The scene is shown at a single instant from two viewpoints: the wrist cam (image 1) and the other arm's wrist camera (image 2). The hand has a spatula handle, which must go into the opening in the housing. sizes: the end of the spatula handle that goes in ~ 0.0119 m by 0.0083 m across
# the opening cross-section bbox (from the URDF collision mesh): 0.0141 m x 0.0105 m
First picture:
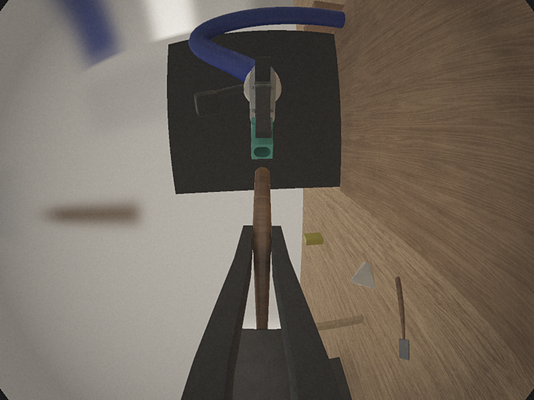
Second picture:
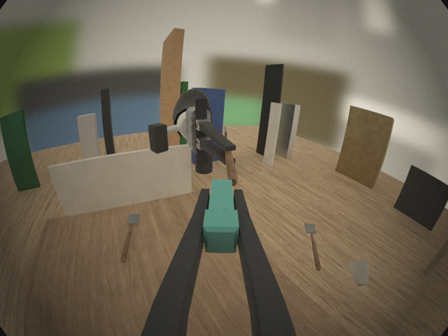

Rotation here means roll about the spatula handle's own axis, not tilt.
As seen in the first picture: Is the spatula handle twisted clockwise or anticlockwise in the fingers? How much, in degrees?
clockwise, 3°
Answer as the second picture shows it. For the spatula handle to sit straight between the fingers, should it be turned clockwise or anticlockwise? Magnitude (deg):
clockwise, 3°
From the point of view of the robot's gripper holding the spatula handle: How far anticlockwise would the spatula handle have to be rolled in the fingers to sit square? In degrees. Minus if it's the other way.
+3
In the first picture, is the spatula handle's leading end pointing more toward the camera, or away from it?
away
